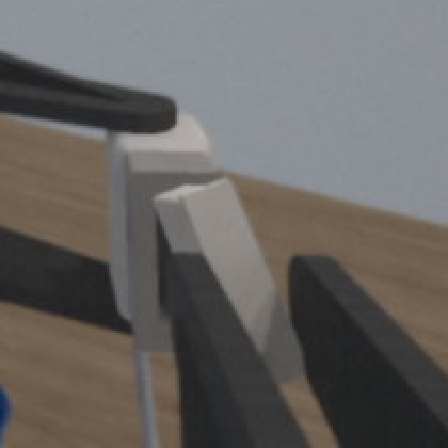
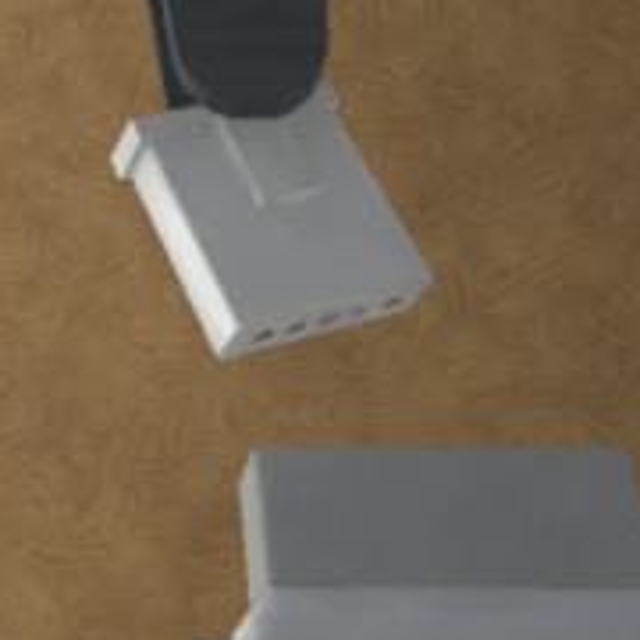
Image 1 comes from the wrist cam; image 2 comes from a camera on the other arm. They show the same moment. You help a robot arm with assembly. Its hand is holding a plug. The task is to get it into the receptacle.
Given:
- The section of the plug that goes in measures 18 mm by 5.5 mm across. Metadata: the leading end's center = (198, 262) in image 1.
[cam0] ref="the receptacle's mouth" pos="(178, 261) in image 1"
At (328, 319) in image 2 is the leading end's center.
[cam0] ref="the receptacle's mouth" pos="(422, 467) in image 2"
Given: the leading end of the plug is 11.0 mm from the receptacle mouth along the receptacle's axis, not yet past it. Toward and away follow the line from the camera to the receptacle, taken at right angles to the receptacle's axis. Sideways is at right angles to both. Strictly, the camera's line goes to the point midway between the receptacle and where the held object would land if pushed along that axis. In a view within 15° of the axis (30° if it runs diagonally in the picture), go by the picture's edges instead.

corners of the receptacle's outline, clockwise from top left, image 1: (154, 195), (197, 195), (202, 329), (159, 328)
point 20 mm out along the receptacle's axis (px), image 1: (210, 344)
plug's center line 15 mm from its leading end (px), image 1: (233, 276)
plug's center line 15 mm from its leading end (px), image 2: (241, 158)
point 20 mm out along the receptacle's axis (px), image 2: (379, 204)
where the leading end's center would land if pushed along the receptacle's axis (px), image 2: (348, 469)
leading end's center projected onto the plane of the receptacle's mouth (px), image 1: (181, 225)
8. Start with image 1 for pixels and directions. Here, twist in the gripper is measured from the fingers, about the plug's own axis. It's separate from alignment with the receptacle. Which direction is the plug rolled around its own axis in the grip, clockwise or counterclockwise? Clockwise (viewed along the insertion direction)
counterclockwise
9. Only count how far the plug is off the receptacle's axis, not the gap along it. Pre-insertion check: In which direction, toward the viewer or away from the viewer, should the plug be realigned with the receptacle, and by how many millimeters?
Away from the viewer, 5 mm
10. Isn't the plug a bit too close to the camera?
Yes
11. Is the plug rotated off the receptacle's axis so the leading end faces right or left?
left
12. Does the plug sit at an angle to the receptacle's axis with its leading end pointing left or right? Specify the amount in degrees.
left, 11 degrees
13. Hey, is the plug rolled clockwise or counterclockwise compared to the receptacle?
counterclockwise
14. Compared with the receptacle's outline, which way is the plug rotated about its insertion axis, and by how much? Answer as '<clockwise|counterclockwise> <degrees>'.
counterclockwise 18
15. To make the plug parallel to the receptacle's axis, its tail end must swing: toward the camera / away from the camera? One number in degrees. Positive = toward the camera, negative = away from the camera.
-18
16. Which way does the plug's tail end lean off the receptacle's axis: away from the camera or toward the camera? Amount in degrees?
toward, 18 degrees
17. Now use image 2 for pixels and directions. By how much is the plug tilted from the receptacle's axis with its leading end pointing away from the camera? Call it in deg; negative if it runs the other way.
0
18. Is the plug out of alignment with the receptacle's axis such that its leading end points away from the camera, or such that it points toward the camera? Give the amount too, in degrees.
0 degrees
